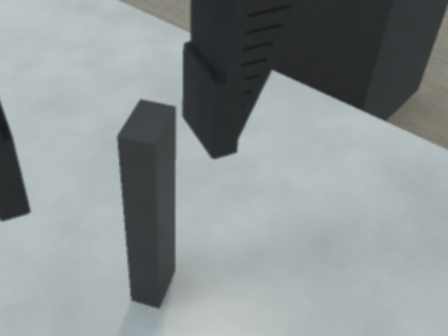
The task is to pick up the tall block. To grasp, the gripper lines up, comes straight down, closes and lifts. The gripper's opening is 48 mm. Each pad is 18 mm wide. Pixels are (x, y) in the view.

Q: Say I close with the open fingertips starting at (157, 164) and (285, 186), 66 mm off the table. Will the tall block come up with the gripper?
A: No.
